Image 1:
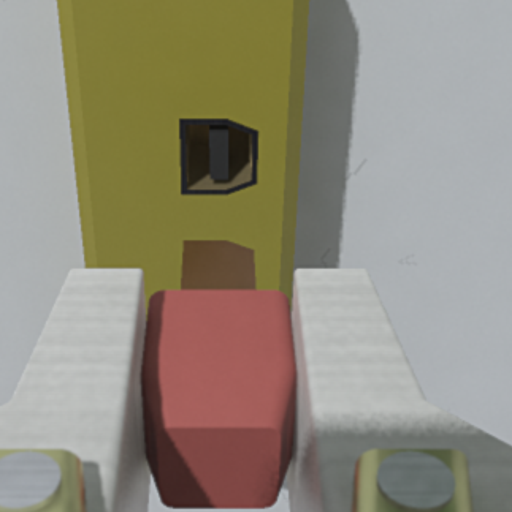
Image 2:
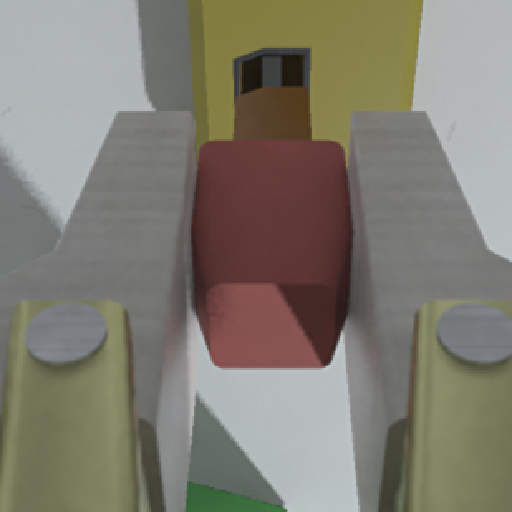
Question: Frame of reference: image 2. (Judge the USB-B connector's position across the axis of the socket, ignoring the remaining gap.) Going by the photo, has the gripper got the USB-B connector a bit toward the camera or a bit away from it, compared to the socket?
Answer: A bit toward the camera, 5.4 mm.
